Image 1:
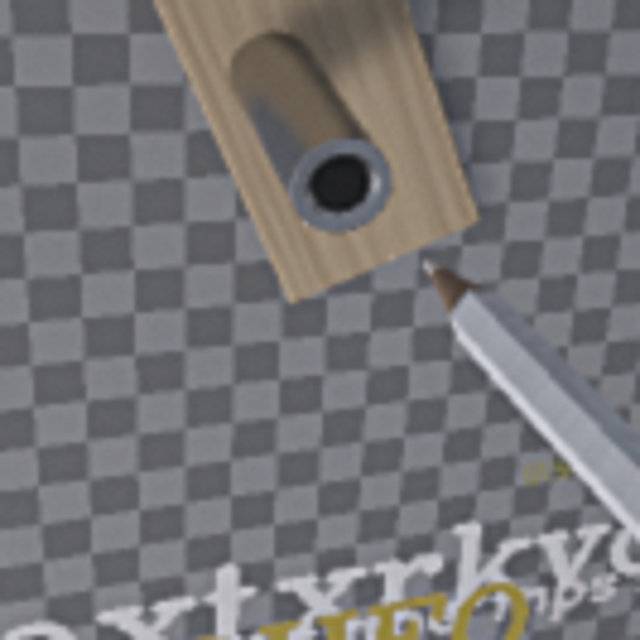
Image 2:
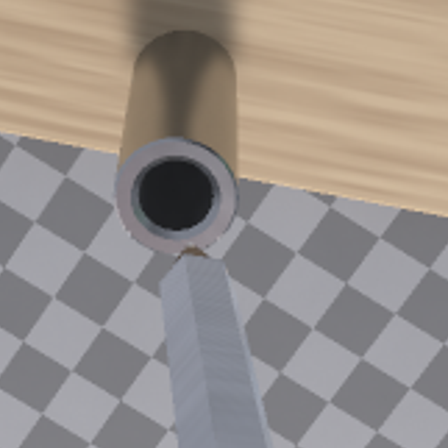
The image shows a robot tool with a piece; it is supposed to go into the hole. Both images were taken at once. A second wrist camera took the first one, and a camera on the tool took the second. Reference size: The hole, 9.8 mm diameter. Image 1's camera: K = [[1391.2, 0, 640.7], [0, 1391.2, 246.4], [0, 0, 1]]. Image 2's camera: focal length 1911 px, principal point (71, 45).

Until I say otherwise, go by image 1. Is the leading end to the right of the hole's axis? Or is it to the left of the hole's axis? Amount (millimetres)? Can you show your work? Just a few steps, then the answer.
Leading end at (427, 261), hole at (343, 187)
Gap along the axis ≈ 27.4 mm
Pushed straight in, it lands at (375, 182)
Its miss has a component of 32.3 px to the right
Scale that way ≈ 6.34 px/mm
Offset = 32.3 / 6.34 = 5.1 mm
Answer: right, 5.1 mm

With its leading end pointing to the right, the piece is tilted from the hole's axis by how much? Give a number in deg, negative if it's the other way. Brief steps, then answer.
Leading end at (427, 261)
50 mm back along its center line: (605, 451)
If it were straight, that would be at (558, 459)
The difference has a component of 50.2 px to the right
At about 8.3 px/mm, that's 50.2 / 8.3 = 6.0 mm
Its tail end leans asin(6.0 / 50) = 7° that way, so its leading end points to the left
Answer: -7
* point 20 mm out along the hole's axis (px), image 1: (377, 243)
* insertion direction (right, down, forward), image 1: [-0.42, -0.44, 0.79]
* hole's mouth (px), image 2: (175, 198)
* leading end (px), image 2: (189, 246)
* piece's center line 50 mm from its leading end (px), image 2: (218, 404)
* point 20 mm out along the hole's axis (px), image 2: (171, 257)
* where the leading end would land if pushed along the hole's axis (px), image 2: (193, 165)

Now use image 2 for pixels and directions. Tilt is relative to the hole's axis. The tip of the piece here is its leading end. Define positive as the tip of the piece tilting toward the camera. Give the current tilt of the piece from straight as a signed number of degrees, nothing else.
-6
